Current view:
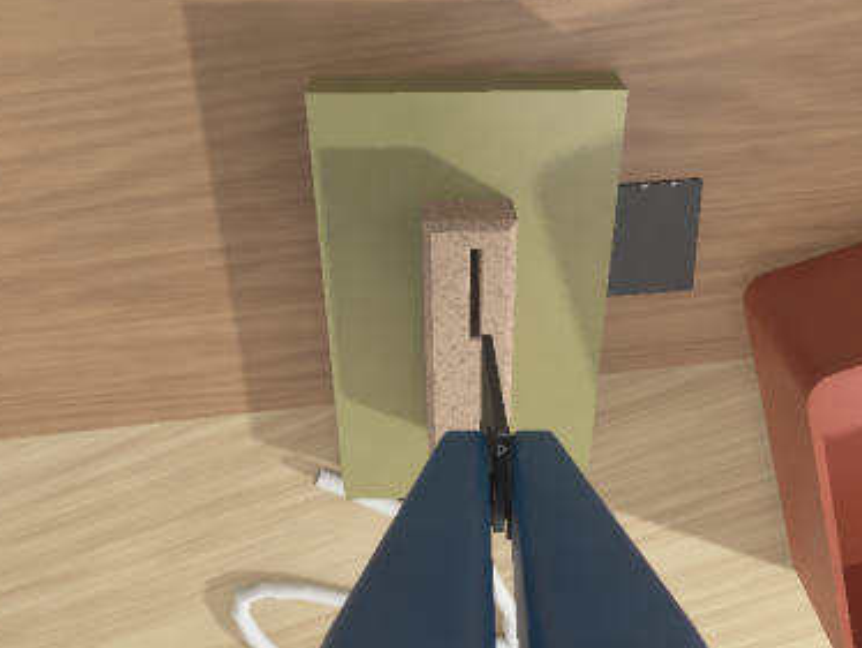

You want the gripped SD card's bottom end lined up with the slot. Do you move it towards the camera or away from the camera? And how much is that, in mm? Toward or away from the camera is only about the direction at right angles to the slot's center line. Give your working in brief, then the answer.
Leading end at [485, 383], slot at [474, 295]
Gap along the axis ≈ 40.5 mm
Pushed straight in, it lands at [474, 291]
Its miss has a component of 4.0 px towards the camera
Scale that way ≈ 3.68 px/mm
Offset = 4.0 / 3.68 = 1.1 mm
So: 1.1 mm away
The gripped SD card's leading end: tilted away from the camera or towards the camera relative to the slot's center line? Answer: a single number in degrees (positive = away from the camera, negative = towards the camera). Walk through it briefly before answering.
Leading end at [485, 383]
30 mm back along its center line: [499, 477]
If it were straight, that would be at [496, 475]
The difference has a component of 2.9 px away from the camera
At about 4.31 px/mm, that's 2.9 / 4.31 = 0.7 mm
Its rear end leans asin(0.7 / 30) = 1° that way, so its leading end points towards the camera
So: -1
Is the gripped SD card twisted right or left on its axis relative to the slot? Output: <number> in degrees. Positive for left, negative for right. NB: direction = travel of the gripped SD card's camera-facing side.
0
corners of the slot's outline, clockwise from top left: [470, 249], [480, 249], [479, 339], [469, 339]
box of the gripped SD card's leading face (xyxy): [479, 333, 491, 429]
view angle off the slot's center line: 28°
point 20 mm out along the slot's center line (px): [479, 337]
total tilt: 2°
